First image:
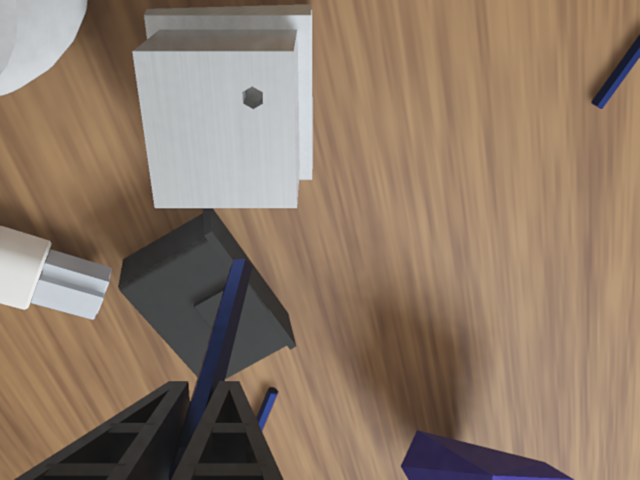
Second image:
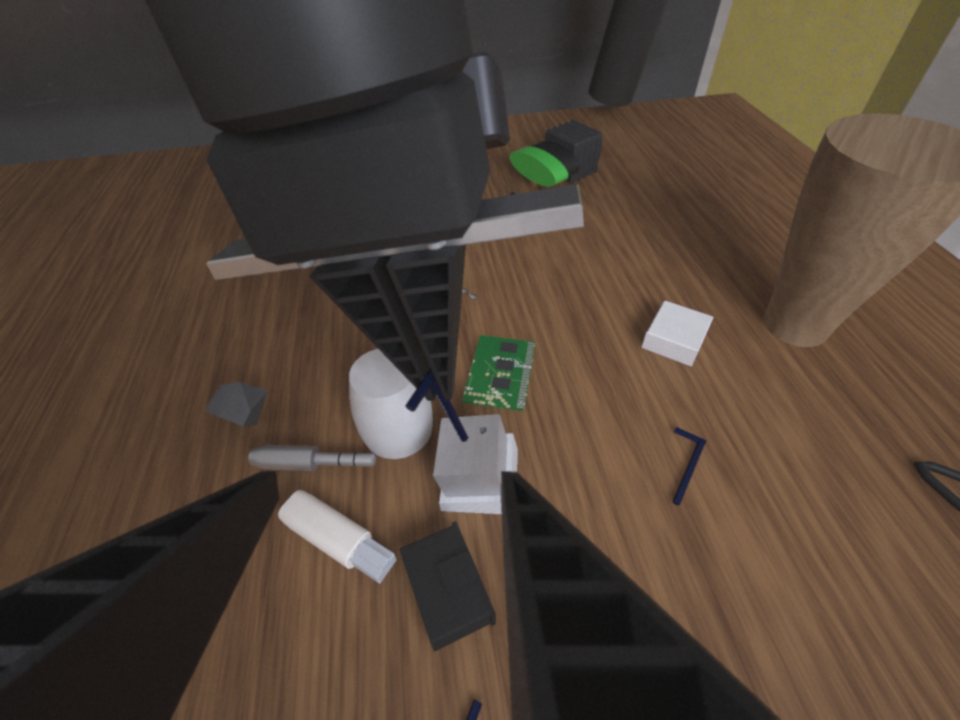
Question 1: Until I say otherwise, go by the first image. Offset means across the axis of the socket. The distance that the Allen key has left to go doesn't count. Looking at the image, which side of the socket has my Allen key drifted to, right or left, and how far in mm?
Right, 5.2 mm
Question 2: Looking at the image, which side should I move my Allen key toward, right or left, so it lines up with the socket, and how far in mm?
Left, 5.2 mm
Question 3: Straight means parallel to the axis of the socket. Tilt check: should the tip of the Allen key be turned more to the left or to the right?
left
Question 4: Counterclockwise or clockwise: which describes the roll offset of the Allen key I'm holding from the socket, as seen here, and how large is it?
Clockwise, 24°.
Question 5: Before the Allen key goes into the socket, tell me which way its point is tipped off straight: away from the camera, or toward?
Toward
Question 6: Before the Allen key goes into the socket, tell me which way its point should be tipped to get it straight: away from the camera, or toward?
Away
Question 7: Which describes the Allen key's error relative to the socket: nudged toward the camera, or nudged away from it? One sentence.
It's nudged away from the camera.
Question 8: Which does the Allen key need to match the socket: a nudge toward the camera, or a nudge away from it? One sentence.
It needs a nudge toward the camera.
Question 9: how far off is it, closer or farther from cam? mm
farther, 19.5 mm
